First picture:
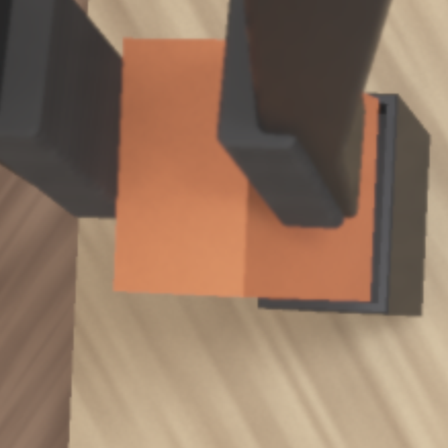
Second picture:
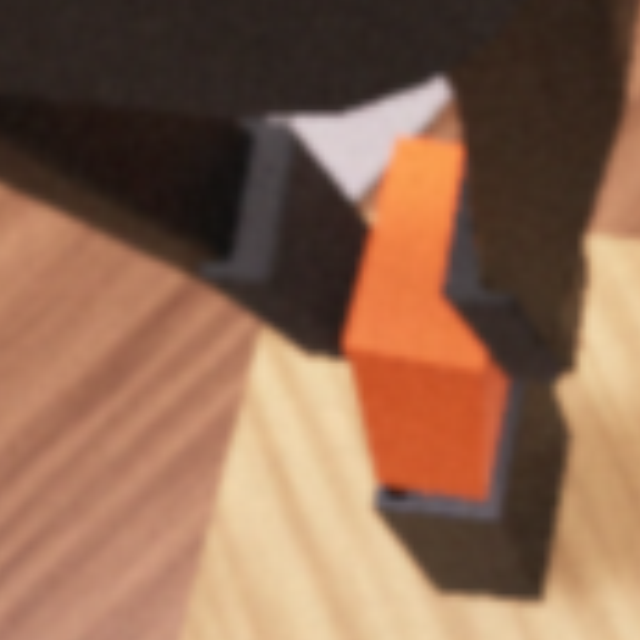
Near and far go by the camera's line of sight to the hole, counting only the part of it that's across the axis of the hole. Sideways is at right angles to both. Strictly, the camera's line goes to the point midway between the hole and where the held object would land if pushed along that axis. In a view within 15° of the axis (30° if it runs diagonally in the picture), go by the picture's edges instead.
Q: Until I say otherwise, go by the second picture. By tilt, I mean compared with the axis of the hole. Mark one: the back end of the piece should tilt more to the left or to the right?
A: left
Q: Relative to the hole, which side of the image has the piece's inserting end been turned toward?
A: Left
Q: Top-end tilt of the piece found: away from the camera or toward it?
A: The top end is tilted 5° toward the camera.
